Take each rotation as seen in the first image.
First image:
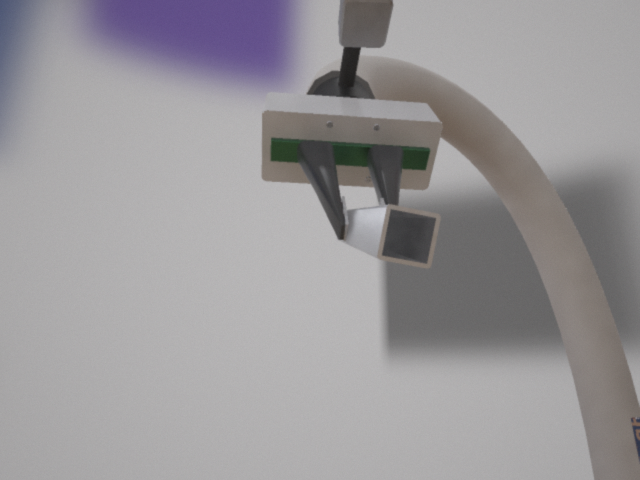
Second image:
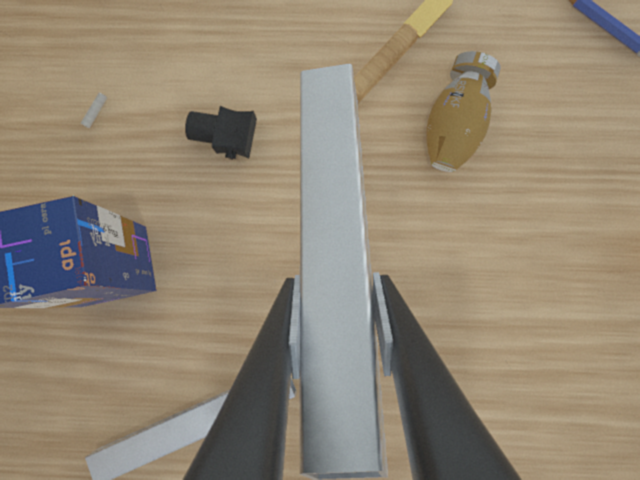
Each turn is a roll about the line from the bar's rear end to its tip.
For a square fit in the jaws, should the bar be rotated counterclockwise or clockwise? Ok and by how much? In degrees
counterclockwise, 7.8°
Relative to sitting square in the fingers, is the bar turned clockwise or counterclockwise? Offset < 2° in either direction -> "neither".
clockwise
